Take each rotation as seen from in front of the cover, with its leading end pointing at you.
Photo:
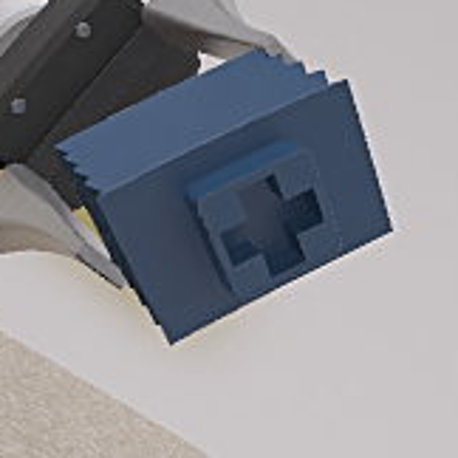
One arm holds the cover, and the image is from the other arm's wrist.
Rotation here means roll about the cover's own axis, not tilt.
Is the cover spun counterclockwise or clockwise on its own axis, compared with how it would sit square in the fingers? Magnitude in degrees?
clockwise, 23°

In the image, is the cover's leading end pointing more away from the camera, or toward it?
toward
